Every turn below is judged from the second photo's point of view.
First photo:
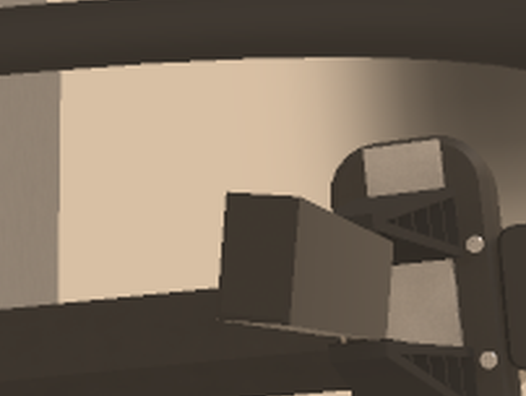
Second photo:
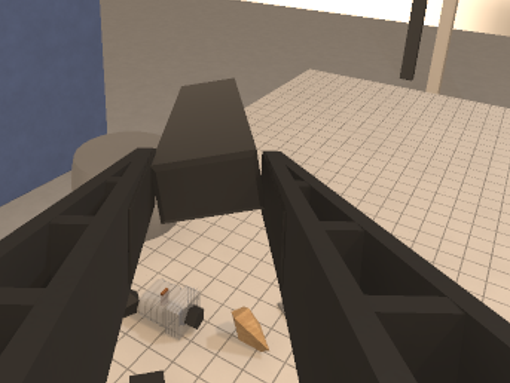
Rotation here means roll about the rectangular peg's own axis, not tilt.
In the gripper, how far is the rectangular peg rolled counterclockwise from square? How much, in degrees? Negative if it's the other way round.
11
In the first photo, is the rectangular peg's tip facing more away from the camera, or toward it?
toward
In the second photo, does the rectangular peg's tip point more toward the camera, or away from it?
away
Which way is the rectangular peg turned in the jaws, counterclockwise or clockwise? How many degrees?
counterclockwise, 11°
